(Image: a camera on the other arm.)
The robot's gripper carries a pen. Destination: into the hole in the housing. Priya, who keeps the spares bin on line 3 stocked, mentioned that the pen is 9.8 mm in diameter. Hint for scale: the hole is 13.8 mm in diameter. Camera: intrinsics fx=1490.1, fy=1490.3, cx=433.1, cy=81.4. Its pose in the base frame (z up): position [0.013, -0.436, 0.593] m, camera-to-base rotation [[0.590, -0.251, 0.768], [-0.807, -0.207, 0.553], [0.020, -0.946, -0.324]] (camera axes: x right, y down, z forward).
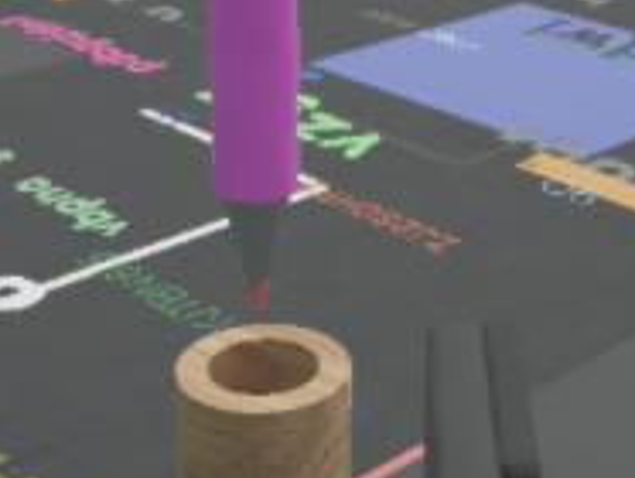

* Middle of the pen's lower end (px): [258, 307]
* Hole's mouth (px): [263, 366]
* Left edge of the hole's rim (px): [206, 368]
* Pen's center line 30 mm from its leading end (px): [253, 64]
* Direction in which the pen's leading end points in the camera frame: [-0.02, 0.95, 0.32]
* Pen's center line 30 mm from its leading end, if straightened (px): [253, 64]
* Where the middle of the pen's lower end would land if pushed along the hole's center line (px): [260, 381]
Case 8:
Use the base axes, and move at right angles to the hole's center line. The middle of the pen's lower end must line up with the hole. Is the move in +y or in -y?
+y
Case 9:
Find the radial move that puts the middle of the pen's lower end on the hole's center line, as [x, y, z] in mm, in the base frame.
[2.9, 2.1, 0.0]
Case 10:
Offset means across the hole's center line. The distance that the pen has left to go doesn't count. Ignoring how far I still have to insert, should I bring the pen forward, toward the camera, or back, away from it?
I should bring it back.
